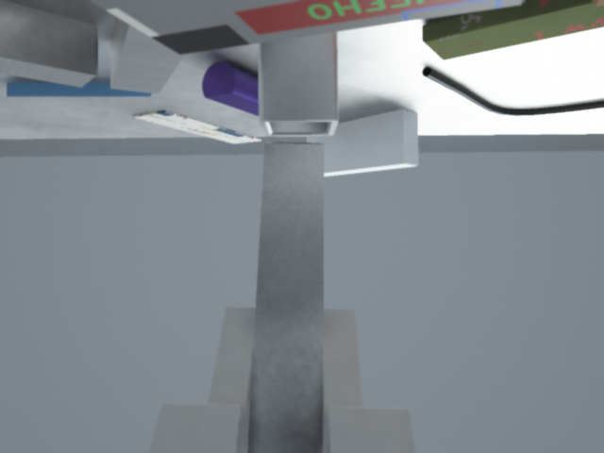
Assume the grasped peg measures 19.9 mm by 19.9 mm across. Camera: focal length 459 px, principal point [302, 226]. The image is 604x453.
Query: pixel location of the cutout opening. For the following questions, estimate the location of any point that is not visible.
[298, 128]
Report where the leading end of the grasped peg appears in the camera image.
[295, 155]
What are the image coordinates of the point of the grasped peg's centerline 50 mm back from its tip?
[290, 293]
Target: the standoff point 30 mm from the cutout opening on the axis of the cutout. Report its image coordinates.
[299, 212]
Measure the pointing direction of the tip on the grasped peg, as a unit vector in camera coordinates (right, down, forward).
[0.02, -0.93, 0.36]
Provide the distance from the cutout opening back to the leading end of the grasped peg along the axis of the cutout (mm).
9.6 mm
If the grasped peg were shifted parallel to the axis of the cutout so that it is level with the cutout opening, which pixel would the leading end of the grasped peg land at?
[294, 128]
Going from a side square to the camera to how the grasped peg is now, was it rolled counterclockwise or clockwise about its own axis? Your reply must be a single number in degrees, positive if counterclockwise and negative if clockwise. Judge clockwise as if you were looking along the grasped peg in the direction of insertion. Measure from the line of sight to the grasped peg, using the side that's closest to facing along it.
2
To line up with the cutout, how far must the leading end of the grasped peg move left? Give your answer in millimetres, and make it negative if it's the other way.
-1.5
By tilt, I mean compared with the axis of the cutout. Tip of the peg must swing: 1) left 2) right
1
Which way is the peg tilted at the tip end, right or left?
Right
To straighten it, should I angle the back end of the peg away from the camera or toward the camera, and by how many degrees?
Away from the camera, 21 degrees
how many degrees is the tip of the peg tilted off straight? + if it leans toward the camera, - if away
-21°
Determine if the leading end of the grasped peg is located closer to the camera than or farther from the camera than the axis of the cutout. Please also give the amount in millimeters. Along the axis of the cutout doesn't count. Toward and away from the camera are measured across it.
Closer, 0.6 mm
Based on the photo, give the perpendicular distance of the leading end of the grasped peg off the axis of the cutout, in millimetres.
1.6 mm
